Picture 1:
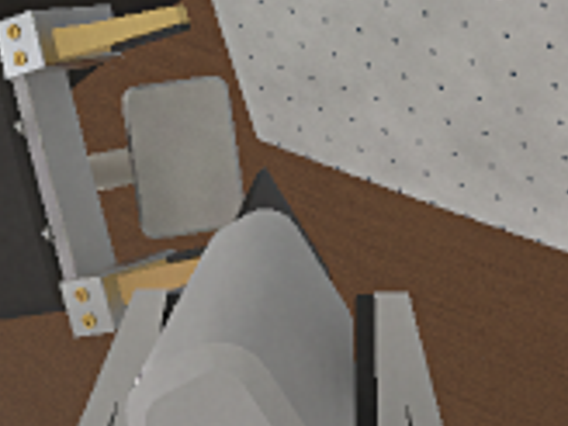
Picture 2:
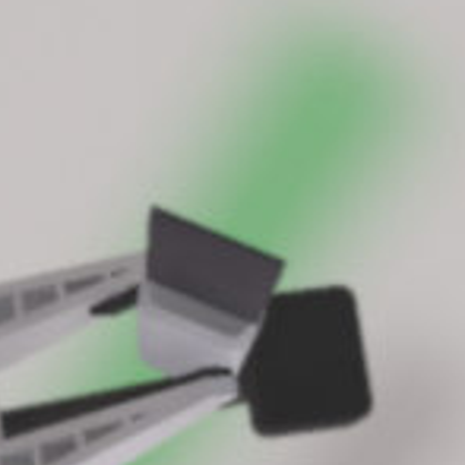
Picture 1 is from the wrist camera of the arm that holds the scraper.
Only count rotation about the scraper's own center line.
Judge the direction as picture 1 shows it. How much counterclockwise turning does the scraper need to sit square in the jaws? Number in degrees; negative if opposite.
-31
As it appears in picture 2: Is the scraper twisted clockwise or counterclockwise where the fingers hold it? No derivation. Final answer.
Clockwise
